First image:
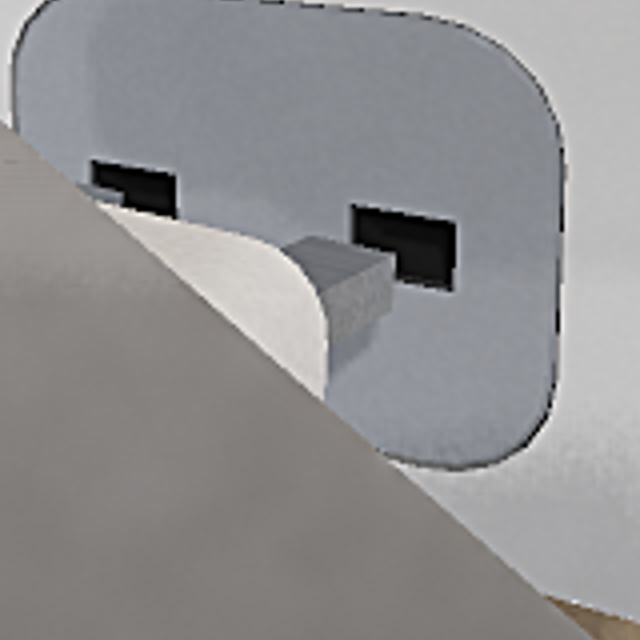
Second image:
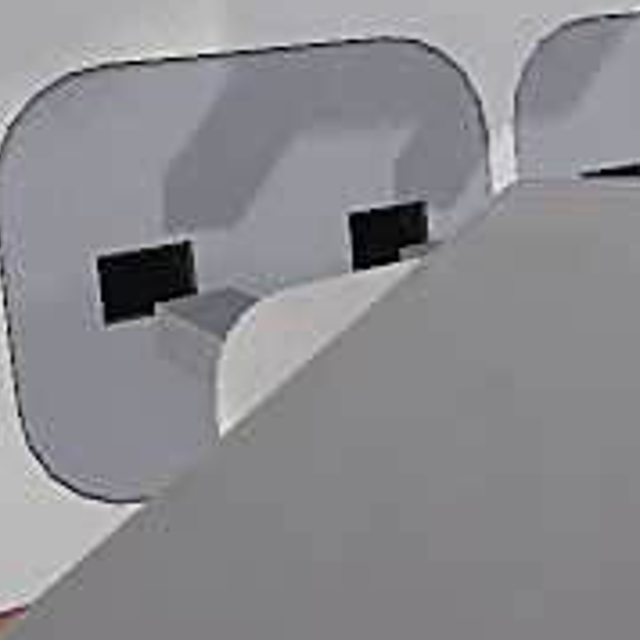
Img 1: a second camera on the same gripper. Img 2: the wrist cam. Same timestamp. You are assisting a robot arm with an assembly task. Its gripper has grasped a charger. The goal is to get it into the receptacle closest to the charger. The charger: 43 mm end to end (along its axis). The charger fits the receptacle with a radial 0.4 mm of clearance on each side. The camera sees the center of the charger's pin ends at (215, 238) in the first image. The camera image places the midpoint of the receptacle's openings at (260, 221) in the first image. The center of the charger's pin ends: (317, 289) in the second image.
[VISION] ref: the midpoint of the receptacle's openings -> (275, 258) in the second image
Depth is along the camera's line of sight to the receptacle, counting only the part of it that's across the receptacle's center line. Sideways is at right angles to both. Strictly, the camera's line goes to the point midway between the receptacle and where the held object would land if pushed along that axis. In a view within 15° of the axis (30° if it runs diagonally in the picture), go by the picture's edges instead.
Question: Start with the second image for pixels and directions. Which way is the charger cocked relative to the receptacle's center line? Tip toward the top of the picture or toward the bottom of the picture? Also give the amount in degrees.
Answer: up, 5°
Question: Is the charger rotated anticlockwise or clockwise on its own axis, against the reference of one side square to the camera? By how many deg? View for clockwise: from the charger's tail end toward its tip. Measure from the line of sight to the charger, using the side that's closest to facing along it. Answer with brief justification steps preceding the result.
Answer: Across its tip, its midline runs from (316, 265) to (318, 313)
Square to the camera, that would run from (327, 266) to (306, 312)
So it's rolled about 31° anticlockwise
Answer: anticlockwise, 31°
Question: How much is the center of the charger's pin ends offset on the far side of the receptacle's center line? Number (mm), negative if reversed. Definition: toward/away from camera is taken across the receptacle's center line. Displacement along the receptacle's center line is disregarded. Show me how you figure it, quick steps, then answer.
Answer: The second image: tip at (317, 289), receptacle at (275, 258)
The first image: tip at (215, 238), receptacle at (260, 221)
Let g be the gap along the axis, d the offset away from the second image's camera, and s the offset downward in the second image
s ≈ 1.7 mm
In the second image it looks 3.8 mm out along the axis: 0.42 g + 0.91 d - 0.01 s = 3.8
In the first image it looks -1.2 mm across the axis (down is positive): -0.93 d - 0.36 s = -1.2
Solving: g = 7.7 mm, d = 0.6 mm
Answer: +0.6
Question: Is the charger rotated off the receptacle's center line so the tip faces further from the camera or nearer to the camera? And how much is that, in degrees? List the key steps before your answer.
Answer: Tip at (317, 289)
10 mm back along its center line: (387, 318)
If it were straight, that would be at (374, 304)
The difference has a component of 17.1 px further from the camera
At about 11.64 px/mm, that's 17.1 / 11.64 = 1.5 mm
Its tail end leans asin(1.5 / 10) = 9° that way, so its tip points nearer to the camera
Answer: nearer, 9°
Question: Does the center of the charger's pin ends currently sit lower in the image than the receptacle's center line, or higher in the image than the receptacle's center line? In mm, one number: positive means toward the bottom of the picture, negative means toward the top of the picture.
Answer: +1.7
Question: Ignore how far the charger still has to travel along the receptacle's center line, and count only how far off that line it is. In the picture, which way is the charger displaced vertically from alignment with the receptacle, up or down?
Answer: Down
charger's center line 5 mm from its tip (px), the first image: (177, 253)
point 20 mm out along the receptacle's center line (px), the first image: (134, 330)
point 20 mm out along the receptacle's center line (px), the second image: (387, 284)
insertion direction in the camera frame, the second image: [-0.59, -0.02, 0.81]
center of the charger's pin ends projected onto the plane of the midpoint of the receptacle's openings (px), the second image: (277, 279)
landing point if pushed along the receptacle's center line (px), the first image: (260, 200)
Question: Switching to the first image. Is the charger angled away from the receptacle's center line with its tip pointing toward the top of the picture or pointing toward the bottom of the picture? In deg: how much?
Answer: down, 10°
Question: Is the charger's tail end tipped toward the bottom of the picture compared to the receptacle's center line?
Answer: no
